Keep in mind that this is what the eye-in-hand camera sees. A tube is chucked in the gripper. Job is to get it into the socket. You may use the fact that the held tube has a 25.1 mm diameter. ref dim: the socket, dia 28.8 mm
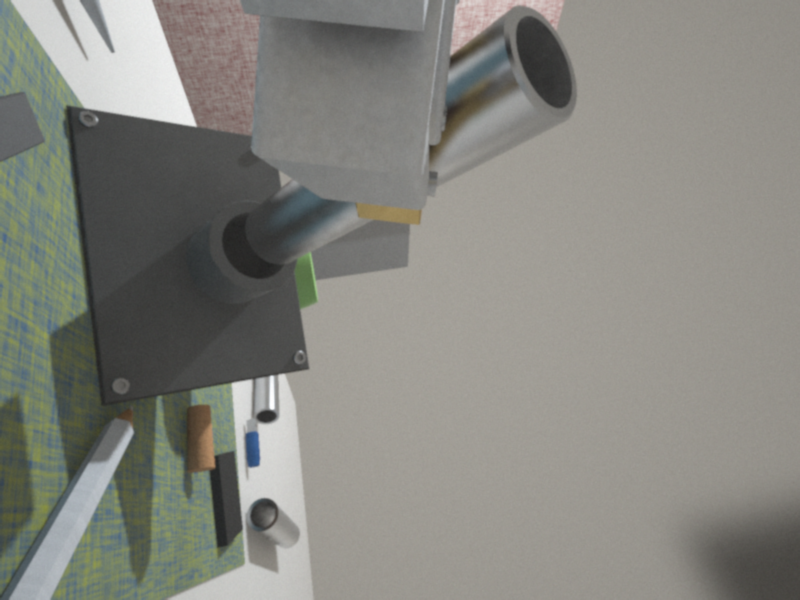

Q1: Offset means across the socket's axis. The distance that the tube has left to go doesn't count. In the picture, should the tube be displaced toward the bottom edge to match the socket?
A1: Yes
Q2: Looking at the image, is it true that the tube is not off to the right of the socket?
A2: No
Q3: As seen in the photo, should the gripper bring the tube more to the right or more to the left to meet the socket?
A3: It should bring it more to the left.
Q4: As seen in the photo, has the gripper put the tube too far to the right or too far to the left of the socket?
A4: It has put it too far to the right.
